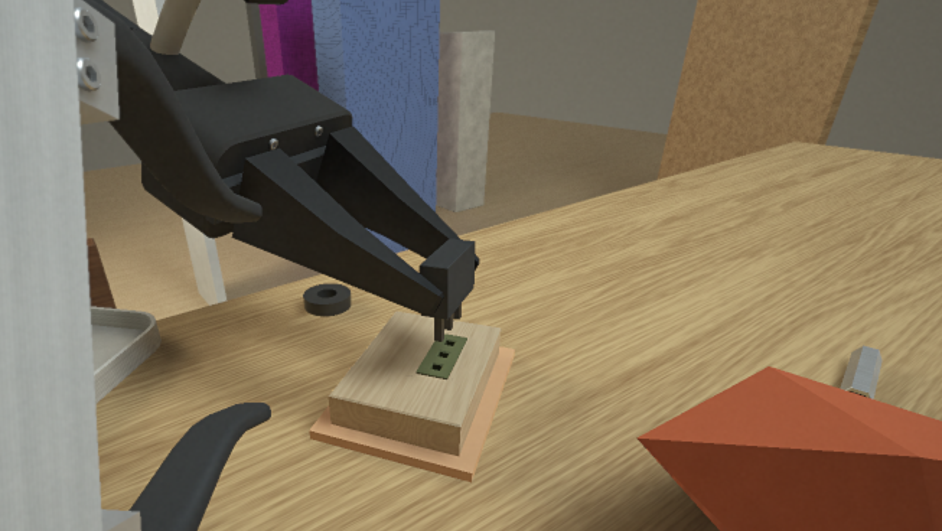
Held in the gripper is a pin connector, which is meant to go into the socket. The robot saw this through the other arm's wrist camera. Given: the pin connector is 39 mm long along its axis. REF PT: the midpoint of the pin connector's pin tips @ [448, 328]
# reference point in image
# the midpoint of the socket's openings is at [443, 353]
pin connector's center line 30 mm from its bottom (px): [448, 270]
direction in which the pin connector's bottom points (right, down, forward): [0.06, 0.89, 0.46]
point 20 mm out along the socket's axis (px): [444, 319]
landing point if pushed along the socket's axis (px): [447, 359]
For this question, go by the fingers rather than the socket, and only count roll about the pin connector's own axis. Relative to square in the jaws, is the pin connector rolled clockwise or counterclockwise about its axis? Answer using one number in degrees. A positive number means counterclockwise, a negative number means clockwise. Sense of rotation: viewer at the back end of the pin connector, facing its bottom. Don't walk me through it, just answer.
+5
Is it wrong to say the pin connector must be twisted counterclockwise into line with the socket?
No
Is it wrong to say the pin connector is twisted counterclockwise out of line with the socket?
Yes
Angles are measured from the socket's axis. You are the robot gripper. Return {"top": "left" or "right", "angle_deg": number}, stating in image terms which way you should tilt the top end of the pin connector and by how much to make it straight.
{"top": "right", "angle_deg": 2}
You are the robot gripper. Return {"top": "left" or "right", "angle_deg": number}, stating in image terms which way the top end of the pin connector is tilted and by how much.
{"top": "left", "angle_deg": 2}
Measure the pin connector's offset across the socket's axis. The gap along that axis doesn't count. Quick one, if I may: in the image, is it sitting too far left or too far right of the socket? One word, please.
right
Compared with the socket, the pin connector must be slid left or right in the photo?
Left
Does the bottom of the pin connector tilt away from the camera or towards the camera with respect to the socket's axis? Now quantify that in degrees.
towards, 2°
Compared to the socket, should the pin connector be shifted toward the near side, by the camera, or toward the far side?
Toward the far side, 5.4 mm.
